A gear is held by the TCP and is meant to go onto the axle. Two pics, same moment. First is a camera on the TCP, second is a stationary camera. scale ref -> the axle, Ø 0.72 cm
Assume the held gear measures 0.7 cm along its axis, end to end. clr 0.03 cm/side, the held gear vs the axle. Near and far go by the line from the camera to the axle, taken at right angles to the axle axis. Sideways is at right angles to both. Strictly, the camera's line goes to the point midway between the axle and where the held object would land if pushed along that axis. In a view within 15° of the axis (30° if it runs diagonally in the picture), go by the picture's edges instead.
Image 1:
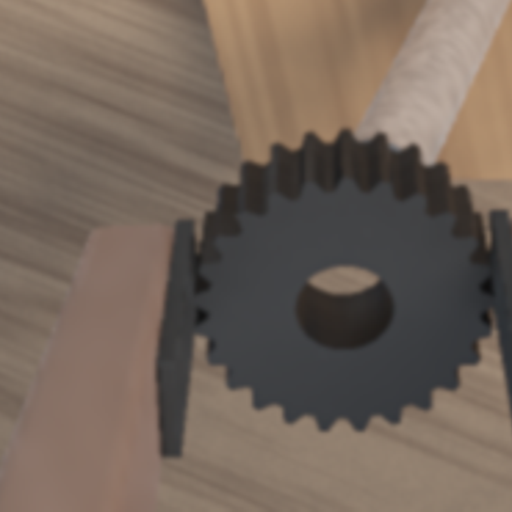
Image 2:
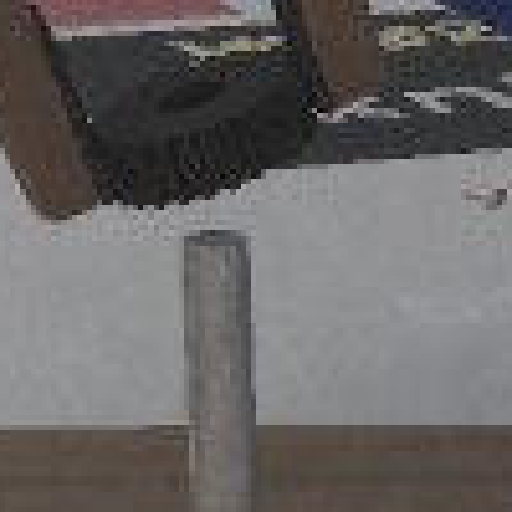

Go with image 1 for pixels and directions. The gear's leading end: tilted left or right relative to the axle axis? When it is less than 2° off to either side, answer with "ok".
left
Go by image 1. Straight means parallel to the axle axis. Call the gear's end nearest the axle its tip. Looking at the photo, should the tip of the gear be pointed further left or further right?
It should be pointed further right.
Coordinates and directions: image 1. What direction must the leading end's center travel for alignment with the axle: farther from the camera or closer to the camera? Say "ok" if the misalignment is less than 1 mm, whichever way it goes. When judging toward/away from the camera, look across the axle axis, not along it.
closer
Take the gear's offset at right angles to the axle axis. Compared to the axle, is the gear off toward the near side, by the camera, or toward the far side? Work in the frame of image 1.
Toward the far side, 3 mm.
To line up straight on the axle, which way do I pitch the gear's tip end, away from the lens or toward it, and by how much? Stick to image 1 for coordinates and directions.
Toward the lens, 10°
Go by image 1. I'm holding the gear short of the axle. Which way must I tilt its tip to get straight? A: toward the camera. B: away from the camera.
A
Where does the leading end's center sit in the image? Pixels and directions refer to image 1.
(343, 253)
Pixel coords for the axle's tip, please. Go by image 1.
(380, 175)
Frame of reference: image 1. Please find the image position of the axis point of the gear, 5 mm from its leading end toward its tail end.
(344, 291)
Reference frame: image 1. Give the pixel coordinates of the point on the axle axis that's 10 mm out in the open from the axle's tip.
(344, 246)
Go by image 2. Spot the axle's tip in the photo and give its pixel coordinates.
(214, 238)
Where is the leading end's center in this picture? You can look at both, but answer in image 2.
(214, 159)
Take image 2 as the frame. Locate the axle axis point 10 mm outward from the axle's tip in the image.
(211, 145)
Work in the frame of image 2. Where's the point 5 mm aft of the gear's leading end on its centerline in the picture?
(198, 116)
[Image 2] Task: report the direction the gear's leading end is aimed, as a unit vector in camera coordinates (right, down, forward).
[0.27, 0.80, 0.53]
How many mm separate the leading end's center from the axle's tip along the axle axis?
8 mm
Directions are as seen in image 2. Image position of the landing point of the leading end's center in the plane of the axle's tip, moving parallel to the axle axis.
(217, 233)
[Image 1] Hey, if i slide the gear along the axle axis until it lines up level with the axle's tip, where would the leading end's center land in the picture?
(371, 196)
